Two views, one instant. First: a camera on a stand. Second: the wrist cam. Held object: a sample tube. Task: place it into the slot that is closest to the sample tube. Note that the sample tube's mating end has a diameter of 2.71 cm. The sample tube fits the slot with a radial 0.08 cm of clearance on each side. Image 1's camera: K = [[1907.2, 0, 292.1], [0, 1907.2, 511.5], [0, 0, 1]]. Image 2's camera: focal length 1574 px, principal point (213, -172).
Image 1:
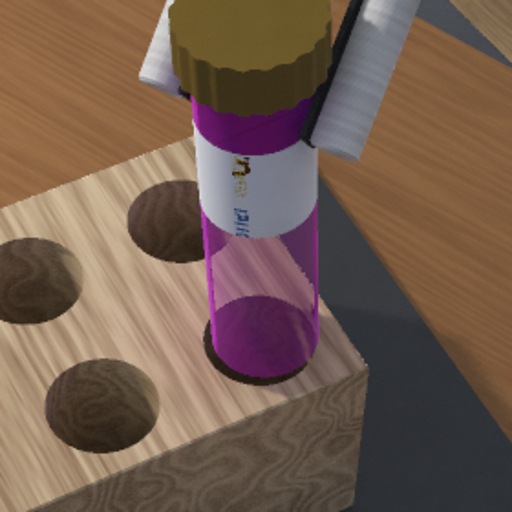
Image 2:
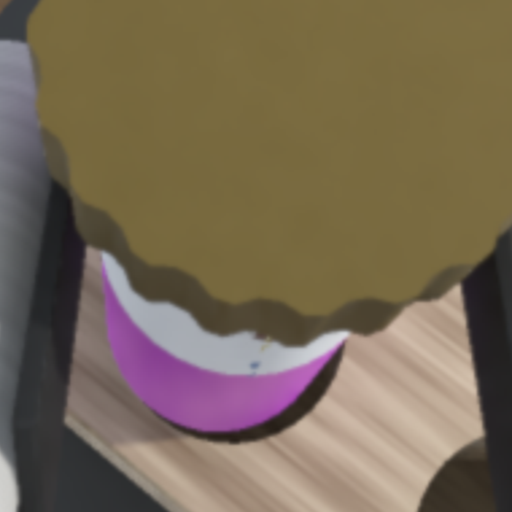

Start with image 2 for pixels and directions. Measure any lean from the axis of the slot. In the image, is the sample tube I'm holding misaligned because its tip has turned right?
No
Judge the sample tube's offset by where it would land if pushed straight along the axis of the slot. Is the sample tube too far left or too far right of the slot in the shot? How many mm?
Left, 1.7 mm
